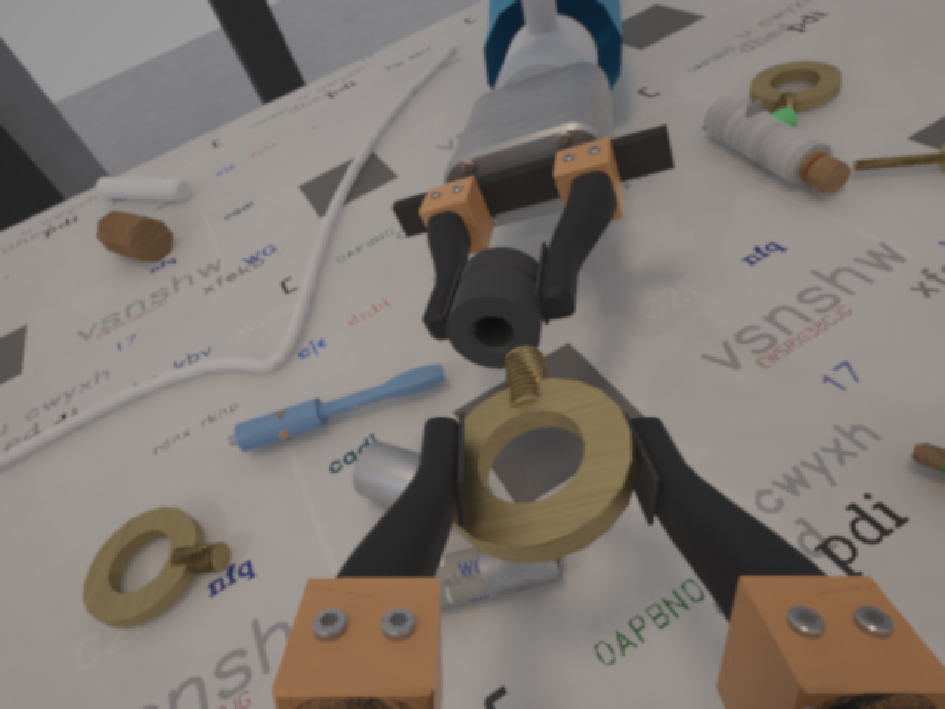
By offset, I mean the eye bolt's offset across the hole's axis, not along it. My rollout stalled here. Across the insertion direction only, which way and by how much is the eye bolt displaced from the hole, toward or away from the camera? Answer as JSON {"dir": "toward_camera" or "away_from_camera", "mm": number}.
{"dir": "toward_camera", "mm": 1.3}

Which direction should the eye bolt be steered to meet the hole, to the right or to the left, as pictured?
It should be steered to the left.

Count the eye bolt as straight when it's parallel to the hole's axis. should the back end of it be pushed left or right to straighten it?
left
